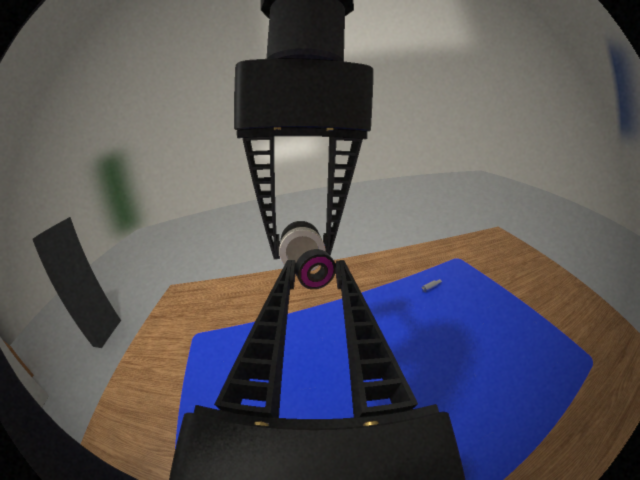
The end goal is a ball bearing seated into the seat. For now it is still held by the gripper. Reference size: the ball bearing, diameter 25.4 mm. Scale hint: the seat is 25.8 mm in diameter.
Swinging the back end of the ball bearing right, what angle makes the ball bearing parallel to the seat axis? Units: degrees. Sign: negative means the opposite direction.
-11.7
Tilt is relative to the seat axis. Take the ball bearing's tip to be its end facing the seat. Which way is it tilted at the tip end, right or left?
left
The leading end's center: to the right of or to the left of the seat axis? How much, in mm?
6 mm right
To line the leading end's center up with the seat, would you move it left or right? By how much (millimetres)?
6 mm left
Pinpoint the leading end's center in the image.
x=313, y=267
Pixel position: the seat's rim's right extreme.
x=318, y=248
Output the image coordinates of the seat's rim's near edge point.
x=299, y=236
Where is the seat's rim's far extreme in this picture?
x=305, y=267
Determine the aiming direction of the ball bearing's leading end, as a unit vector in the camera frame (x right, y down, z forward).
[-0.34, -0.35, 0.87]
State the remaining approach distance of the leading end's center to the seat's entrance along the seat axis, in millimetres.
30 mm
